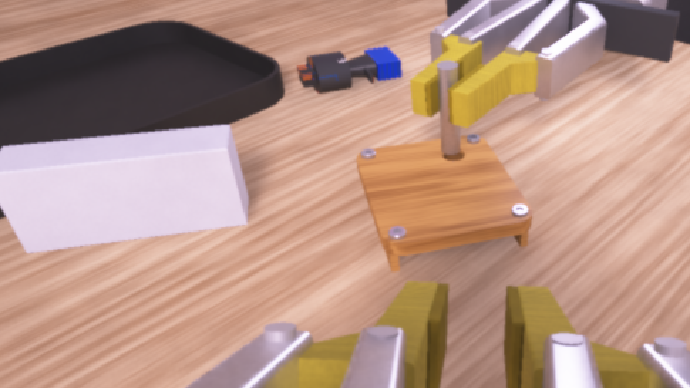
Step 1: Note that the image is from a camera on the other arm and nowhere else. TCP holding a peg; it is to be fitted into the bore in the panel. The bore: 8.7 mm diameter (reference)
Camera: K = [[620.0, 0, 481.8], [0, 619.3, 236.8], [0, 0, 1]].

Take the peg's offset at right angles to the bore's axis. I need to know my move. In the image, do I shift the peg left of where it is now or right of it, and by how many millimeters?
Right of it, 1.0 mm

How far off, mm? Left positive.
1.0 mm

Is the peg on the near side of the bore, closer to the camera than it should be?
No

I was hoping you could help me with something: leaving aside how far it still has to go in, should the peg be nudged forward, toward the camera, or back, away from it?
forward

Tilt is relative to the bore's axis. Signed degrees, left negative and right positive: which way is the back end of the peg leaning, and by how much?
-2°

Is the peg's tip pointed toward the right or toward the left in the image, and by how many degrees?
Toward the right, 2°

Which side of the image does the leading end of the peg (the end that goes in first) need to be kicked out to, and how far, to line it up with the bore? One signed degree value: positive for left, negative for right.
2°
